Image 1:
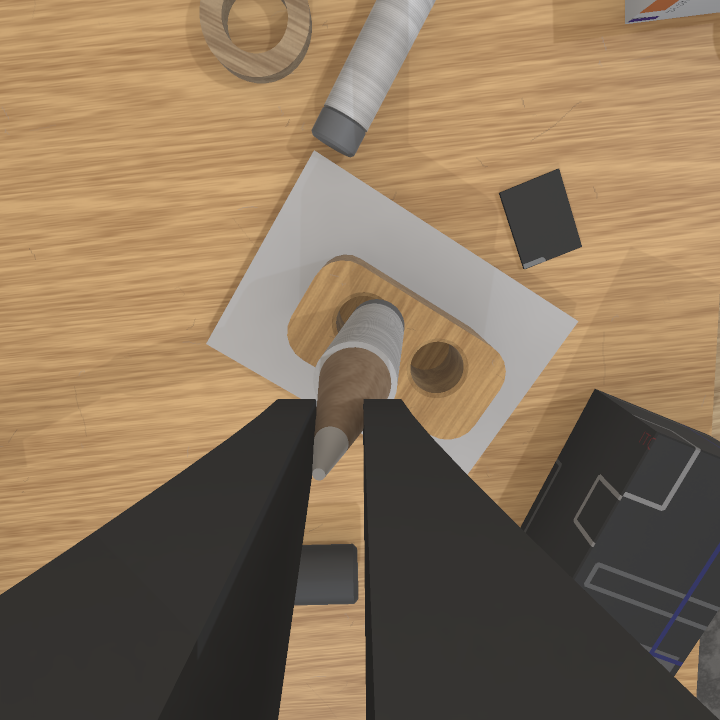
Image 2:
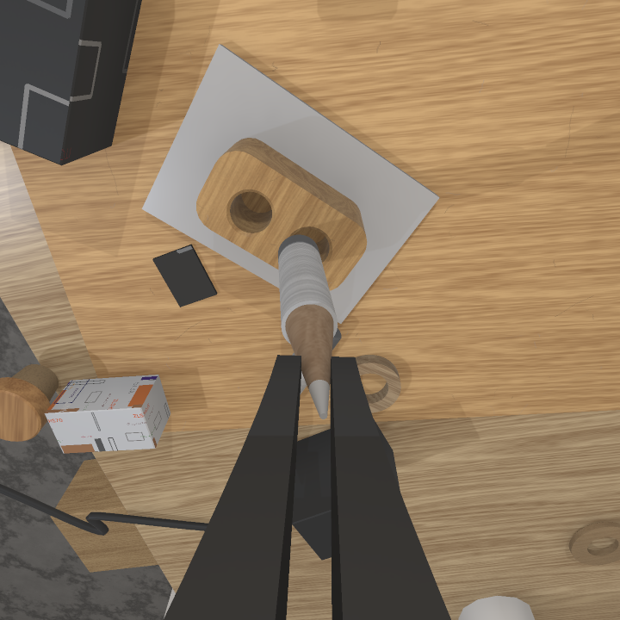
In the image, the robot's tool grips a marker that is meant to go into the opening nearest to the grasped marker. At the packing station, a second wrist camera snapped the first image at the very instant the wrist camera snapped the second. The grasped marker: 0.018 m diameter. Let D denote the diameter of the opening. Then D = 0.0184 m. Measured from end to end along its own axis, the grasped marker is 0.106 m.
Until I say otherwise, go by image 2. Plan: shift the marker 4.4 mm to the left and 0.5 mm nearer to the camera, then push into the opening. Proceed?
Not yet. That move goes the wrong way. Tilt the marker's rear end 6° to the left, pivoting on its leading end. Move the marker 4.4 mm to the right and 0.5 mm nearer to the camera. Then guide it straight in.
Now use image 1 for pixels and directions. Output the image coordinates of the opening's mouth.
[363, 323]
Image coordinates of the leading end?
[377, 326]
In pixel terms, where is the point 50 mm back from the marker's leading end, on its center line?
[361, 365]
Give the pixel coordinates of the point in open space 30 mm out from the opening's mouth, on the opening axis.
[364, 342]
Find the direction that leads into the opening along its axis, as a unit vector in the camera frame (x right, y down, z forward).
[0.00, -0.24, 0.97]
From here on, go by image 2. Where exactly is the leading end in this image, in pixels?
[298, 253]
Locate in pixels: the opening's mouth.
[308, 249]
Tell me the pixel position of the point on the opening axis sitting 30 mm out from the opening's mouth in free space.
[306, 276]
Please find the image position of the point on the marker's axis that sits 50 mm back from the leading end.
[306, 306]
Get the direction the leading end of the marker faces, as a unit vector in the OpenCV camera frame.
[-0.08, -0.47, 0.88]
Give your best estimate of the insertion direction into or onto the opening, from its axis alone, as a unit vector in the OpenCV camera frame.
[0.03, -0.47, 0.88]
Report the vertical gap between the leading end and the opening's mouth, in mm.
5.1 mm
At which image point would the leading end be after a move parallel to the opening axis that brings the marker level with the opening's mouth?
[299, 249]
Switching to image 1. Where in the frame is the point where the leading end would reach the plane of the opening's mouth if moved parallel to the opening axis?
[376, 323]
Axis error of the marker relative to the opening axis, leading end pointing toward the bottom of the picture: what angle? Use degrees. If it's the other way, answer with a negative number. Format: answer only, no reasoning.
0
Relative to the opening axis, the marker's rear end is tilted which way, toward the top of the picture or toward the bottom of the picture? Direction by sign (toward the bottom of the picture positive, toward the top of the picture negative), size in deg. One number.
0
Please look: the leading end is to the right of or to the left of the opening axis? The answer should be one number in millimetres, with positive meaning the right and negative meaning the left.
4.4
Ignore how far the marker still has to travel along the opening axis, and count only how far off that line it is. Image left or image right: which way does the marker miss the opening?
Image right
